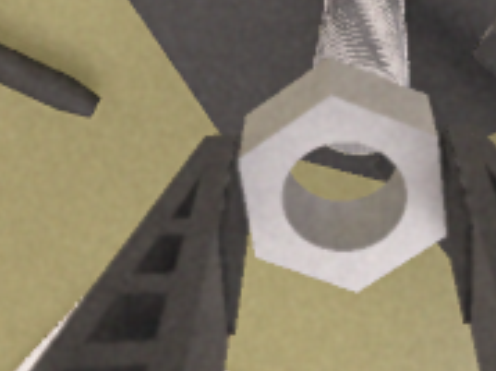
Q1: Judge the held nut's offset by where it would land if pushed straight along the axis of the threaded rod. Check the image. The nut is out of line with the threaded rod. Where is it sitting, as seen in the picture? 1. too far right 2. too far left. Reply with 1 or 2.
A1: 2

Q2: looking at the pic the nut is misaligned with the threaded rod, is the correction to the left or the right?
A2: to the right

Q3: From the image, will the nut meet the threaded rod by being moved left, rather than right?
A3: No

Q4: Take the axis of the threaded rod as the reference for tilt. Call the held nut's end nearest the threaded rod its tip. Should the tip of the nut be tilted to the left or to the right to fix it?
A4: The tip should be tilted to the right.

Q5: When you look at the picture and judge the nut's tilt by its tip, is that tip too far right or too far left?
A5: The tip is too far left.

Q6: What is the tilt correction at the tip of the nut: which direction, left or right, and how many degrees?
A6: Right, 3°

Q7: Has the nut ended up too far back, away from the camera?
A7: Yes
